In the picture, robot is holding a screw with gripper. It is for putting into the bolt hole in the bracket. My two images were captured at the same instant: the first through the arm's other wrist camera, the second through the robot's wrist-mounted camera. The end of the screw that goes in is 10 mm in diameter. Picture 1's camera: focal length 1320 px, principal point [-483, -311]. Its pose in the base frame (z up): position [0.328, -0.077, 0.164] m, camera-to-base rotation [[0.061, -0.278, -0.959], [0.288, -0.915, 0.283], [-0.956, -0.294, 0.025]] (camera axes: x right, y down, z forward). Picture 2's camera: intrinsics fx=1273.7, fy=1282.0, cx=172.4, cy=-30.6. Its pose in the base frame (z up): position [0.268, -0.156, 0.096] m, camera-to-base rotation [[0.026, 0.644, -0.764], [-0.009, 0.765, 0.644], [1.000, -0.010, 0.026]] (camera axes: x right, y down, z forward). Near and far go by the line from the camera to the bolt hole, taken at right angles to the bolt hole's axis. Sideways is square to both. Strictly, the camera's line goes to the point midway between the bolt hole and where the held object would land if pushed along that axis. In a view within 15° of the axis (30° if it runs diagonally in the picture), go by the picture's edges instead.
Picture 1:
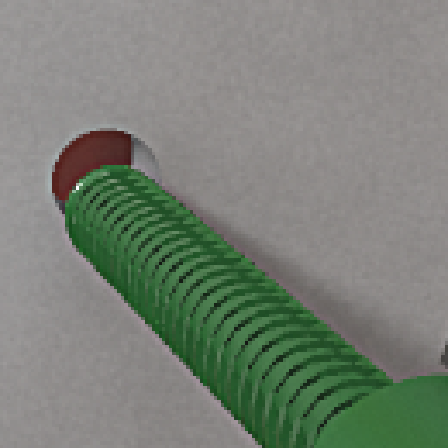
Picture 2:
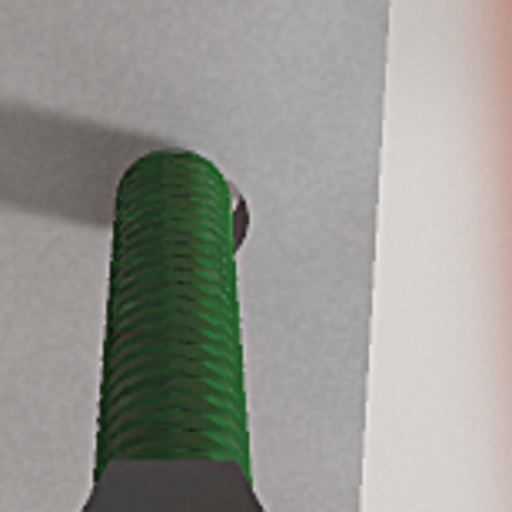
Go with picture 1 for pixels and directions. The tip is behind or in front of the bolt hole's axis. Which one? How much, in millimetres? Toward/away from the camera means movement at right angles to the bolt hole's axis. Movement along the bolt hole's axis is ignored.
2.6 mm behind
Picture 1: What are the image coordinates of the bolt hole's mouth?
[106, 181]
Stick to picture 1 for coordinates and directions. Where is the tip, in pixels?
[114, 214]
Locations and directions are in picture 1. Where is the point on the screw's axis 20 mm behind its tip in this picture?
[226, 320]
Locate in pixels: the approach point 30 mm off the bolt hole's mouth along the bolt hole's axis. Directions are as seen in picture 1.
[271, 363]
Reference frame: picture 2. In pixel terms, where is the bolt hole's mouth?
[189, 221]
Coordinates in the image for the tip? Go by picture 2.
[172, 196]
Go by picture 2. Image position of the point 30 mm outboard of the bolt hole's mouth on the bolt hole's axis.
[208, 463]
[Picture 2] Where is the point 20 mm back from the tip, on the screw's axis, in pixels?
[172, 350]
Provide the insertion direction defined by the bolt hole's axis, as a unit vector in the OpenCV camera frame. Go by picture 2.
[-0.03, -0.33, 0.94]
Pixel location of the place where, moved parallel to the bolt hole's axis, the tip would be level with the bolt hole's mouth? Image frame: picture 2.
[172, 194]
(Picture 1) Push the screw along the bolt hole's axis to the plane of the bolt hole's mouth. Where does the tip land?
[112, 212]
